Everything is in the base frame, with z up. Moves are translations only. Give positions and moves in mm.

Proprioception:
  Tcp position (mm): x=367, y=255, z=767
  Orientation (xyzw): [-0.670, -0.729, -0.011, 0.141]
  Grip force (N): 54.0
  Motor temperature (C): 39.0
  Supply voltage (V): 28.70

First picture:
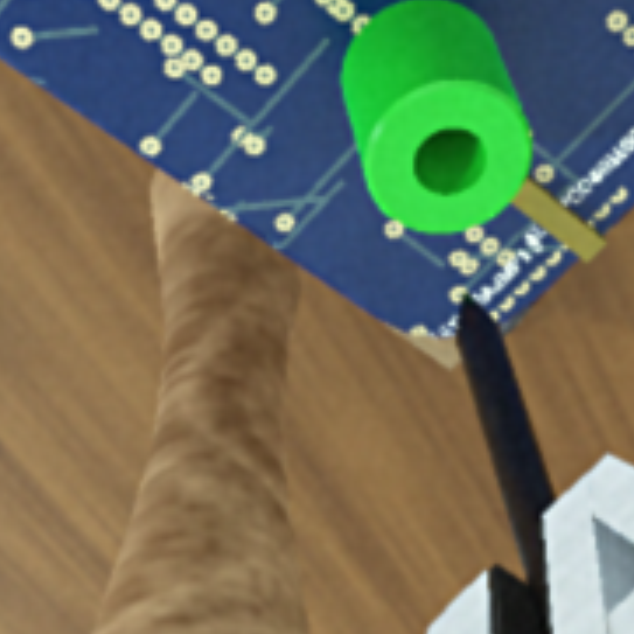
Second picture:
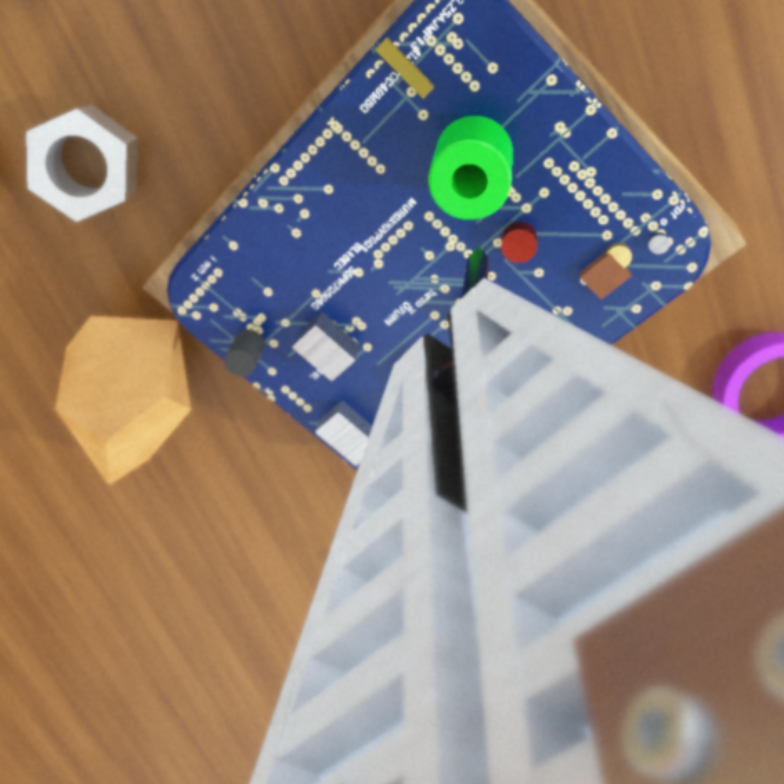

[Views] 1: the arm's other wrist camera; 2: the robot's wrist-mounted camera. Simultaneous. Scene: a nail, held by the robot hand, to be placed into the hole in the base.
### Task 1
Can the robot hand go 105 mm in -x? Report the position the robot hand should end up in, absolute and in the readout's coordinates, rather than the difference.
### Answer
x=262, y=255, z=767
